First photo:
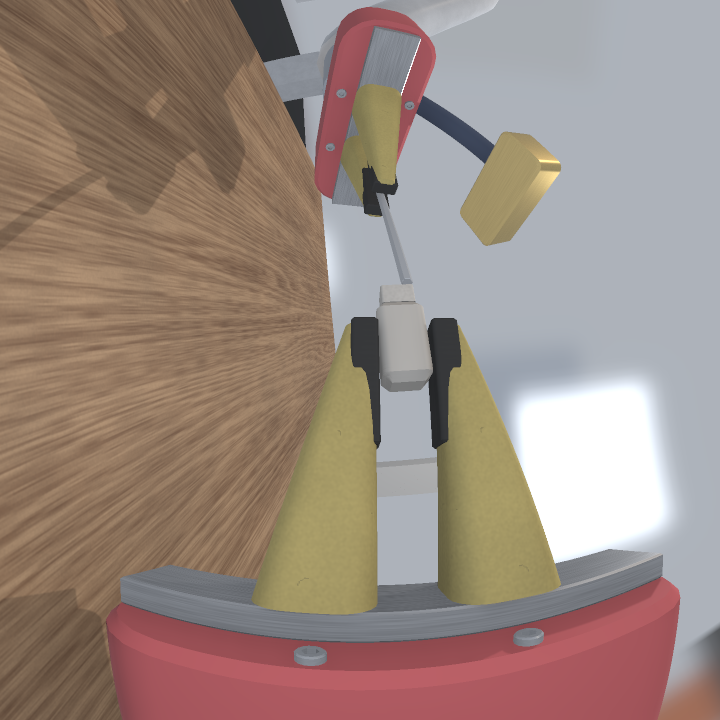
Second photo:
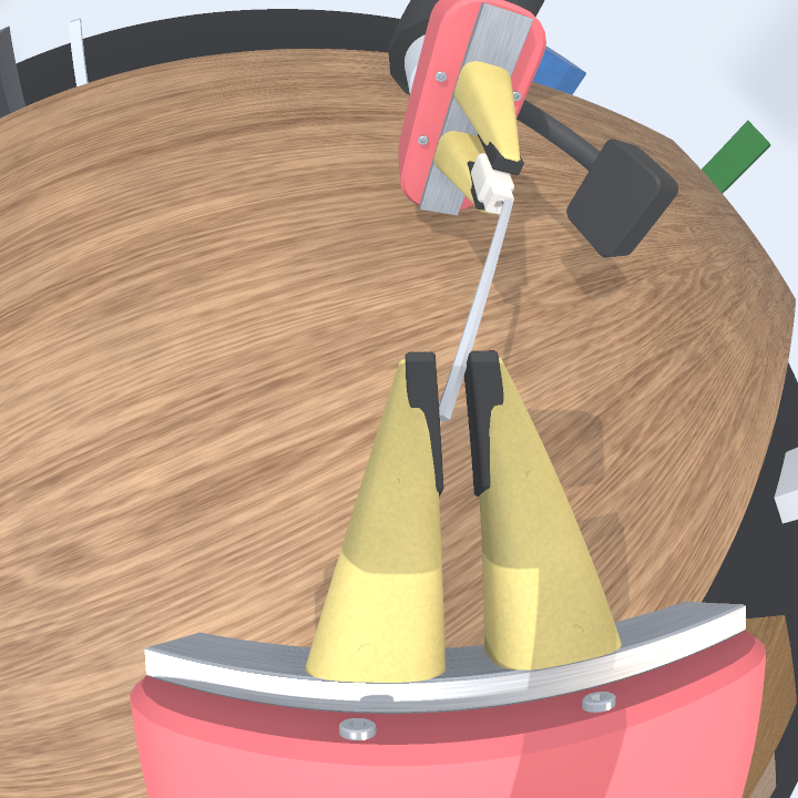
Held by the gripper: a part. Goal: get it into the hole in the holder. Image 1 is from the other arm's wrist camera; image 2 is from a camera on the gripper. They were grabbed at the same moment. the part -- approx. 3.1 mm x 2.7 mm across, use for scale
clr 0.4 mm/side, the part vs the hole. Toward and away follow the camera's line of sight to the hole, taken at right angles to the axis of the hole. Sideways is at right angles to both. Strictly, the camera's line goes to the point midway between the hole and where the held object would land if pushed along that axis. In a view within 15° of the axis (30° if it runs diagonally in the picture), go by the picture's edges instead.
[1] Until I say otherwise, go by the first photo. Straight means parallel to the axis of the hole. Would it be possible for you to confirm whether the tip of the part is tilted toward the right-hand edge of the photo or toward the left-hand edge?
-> It is tilted toward the right-hand edge.

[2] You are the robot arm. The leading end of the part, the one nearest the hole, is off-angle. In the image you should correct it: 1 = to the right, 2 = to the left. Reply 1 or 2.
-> 2

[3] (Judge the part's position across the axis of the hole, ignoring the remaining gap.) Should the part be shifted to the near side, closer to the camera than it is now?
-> No

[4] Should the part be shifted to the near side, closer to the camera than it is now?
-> No

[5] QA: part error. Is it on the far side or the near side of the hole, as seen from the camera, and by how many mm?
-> Near side, 0.7 mm

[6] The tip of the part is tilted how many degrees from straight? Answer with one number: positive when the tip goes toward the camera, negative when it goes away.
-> +21°

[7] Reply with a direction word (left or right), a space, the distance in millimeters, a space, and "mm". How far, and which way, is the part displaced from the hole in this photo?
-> right 3.2 mm

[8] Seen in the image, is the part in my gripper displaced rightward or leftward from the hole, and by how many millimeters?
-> Rightward, 3.2 mm
